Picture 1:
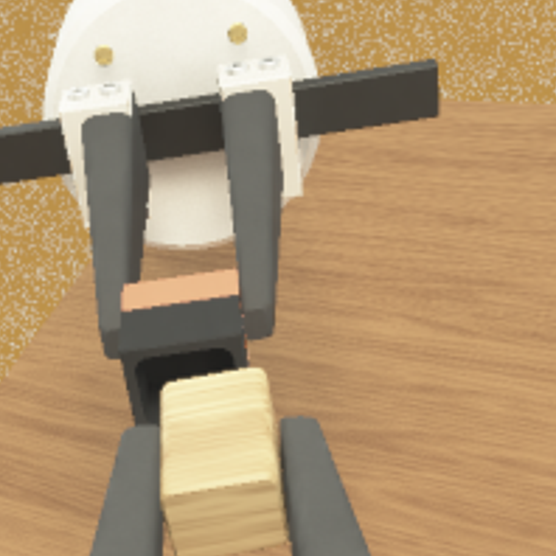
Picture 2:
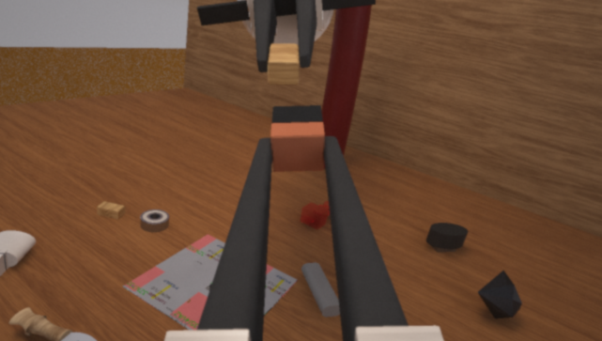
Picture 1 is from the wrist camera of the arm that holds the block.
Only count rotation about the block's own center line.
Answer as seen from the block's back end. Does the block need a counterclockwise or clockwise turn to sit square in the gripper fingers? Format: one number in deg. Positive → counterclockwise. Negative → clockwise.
-8
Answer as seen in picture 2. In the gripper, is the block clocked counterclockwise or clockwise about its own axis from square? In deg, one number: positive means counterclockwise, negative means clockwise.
-8
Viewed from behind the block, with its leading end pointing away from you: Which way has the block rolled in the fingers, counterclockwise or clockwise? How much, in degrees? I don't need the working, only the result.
Counterclockwise, 8 deg
